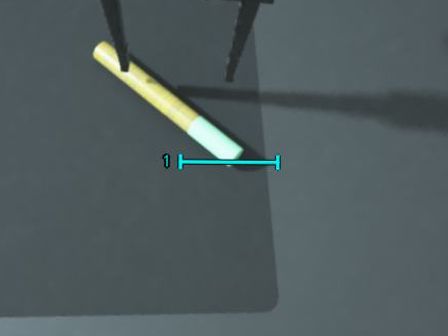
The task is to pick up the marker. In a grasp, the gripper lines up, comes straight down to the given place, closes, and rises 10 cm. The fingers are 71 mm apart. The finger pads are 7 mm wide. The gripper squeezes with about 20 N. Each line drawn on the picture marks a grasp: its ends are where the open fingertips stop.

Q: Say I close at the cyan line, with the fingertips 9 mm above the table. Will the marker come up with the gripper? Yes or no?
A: No
